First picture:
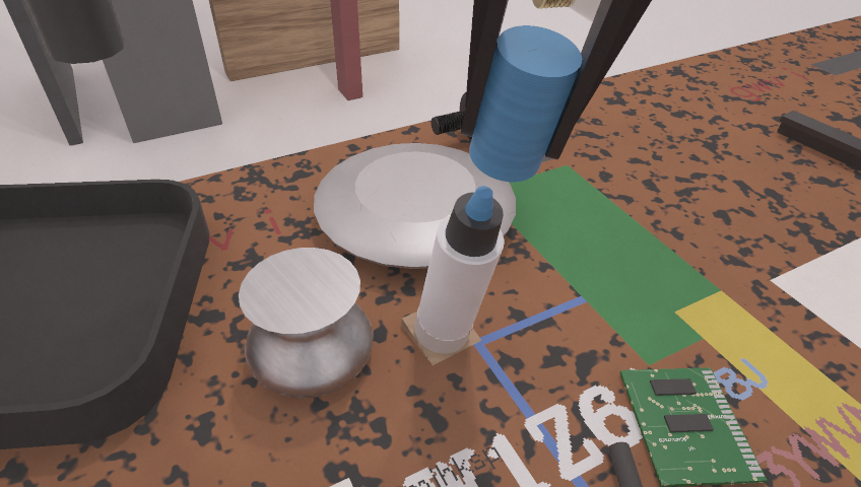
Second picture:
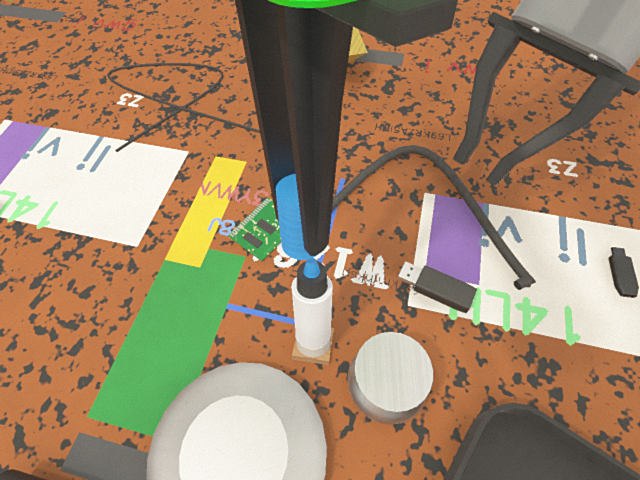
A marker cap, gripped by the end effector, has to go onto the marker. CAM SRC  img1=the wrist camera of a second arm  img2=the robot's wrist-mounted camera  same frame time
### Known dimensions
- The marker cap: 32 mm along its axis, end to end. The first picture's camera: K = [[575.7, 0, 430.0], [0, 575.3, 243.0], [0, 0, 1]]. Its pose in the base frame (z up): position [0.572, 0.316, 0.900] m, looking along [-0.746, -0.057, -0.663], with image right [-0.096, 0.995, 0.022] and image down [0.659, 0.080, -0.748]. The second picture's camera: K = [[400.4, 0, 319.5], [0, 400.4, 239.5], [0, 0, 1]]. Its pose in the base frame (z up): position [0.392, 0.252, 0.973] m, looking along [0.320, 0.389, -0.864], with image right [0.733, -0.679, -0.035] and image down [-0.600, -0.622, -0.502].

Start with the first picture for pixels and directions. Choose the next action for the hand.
Move the marker cap 2.2 mm left and 3.0 mm closer to the camera. Then guide it straight on.

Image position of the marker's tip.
(484, 192)

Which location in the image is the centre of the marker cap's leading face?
(504, 156)

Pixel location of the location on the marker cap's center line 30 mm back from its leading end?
(537, 57)

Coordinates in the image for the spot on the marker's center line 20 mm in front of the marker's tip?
(501, 137)

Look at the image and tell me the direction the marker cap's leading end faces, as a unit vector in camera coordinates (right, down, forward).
[-0.14, 0.61, 0.78]

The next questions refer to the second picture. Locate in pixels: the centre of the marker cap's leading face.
(302, 244)

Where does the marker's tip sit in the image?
(311, 261)

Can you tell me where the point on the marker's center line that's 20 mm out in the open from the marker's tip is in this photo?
(310, 231)

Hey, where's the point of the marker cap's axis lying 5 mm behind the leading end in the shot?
(302, 236)

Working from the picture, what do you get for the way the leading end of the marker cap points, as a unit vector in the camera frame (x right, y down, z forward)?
[0.00, 0.68, 0.74]

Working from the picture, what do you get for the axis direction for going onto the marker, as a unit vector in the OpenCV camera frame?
[0.00, 0.68, 0.74]

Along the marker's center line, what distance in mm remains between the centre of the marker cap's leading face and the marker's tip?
11.8 mm

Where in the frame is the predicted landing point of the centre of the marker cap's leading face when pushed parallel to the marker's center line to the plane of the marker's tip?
(303, 260)

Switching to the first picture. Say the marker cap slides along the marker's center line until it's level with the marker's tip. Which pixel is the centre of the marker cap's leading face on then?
(494, 187)
